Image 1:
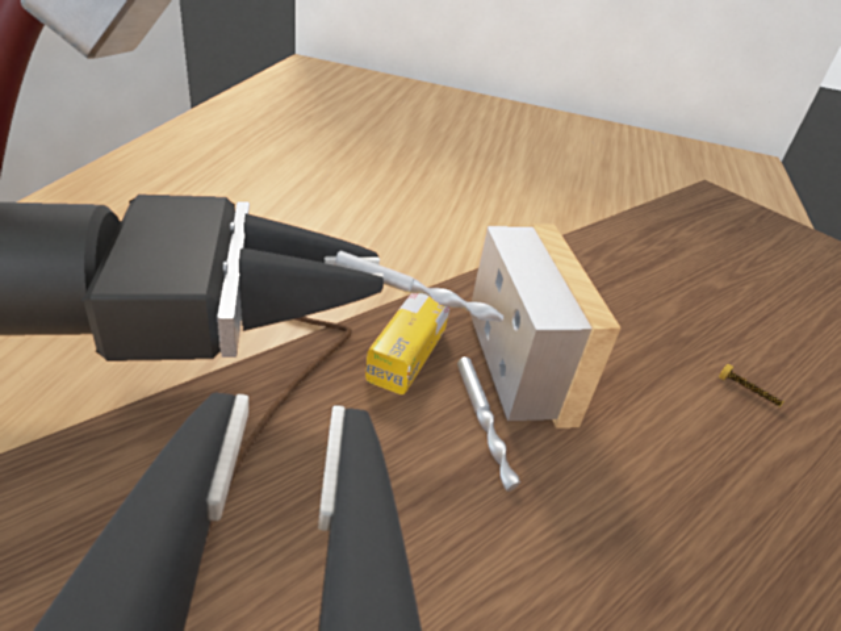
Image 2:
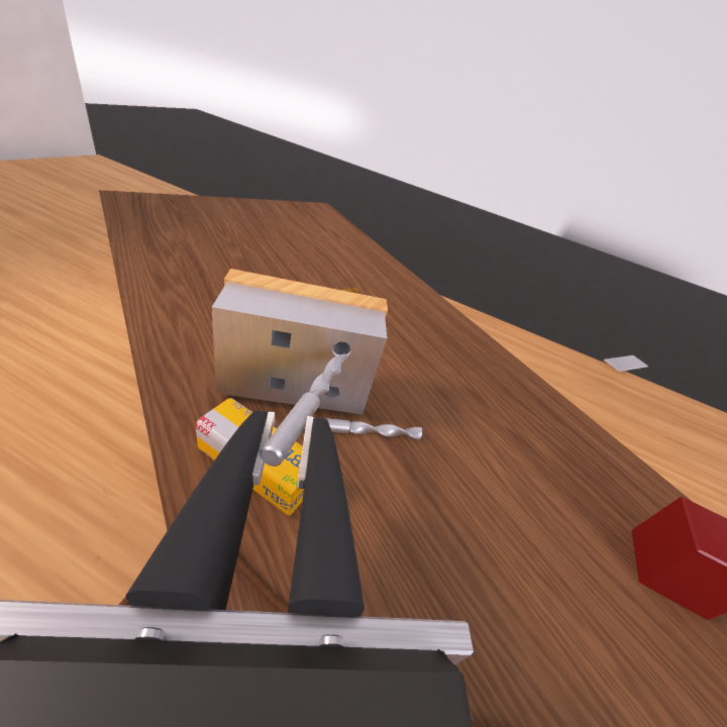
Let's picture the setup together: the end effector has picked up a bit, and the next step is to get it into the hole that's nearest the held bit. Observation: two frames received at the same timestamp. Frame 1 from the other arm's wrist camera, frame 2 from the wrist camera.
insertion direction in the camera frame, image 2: [-0.01, -0.64, 0.77]
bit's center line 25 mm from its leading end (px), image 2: [326, 378]
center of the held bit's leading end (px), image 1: [501, 318]

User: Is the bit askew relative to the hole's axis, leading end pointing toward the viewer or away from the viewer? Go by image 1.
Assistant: toward

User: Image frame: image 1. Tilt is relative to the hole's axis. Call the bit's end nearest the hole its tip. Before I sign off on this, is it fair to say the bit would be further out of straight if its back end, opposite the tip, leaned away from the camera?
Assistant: Yes

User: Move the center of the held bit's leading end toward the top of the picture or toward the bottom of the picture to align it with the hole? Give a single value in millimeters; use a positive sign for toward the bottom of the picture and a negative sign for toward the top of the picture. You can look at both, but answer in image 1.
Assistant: 0.6
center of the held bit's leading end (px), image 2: [341, 357]
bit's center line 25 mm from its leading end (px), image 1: [451, 300]
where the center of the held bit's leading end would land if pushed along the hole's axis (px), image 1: [516, 318]
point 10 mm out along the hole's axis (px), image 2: [341, 361]
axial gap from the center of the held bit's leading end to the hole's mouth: 7.6 mm
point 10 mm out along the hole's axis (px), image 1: [496, 319]
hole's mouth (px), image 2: [341, 349]
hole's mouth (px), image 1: [516, 319]
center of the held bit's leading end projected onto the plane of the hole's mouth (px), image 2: [342, 348]

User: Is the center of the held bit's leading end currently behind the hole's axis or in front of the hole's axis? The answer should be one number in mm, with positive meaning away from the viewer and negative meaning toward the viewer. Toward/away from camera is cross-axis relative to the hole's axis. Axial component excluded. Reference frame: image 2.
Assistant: -0.7
